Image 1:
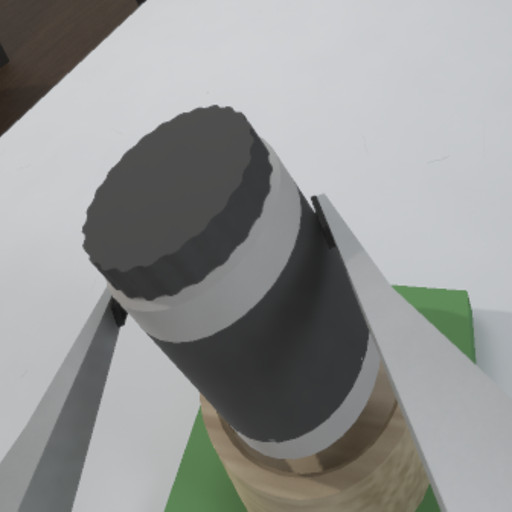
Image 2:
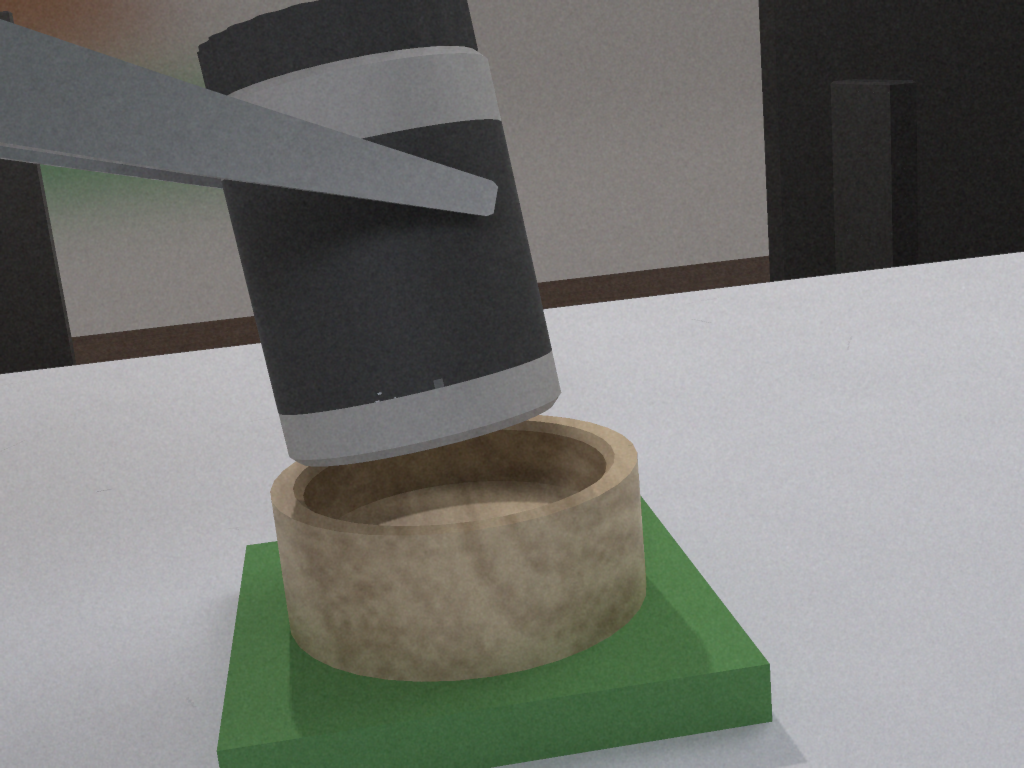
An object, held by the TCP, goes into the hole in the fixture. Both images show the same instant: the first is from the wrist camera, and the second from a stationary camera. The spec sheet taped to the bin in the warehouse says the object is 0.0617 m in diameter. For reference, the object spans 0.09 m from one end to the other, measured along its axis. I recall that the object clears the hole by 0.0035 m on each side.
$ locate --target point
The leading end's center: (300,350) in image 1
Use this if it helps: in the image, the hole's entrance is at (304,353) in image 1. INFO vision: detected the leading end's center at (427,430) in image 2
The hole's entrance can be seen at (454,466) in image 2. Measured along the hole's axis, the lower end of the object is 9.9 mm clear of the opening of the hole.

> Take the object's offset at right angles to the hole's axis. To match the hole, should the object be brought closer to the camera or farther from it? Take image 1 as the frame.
Farther
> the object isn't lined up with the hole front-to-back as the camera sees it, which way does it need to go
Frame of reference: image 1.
back, away from the camera
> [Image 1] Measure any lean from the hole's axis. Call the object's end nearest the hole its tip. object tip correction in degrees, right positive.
-11
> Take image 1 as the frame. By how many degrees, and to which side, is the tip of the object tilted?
11° to the right
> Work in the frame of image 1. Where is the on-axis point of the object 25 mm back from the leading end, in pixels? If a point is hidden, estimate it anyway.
(267,307)
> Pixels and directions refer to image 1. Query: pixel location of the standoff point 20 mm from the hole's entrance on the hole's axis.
(289,315)
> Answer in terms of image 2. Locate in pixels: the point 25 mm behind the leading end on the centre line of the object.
(402,320)
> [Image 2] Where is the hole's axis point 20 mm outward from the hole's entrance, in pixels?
(445,381)
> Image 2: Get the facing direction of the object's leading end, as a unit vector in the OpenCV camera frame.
[0.22, 0.97, 0.11]
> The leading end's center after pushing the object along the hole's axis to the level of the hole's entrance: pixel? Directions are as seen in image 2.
(432,472)
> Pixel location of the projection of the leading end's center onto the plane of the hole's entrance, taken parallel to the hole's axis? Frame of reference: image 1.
(307,369)
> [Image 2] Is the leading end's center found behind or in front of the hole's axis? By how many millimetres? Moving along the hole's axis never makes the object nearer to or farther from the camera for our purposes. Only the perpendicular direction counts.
2.6 mm in front
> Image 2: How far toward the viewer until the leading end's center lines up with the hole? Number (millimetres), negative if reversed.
-2.6
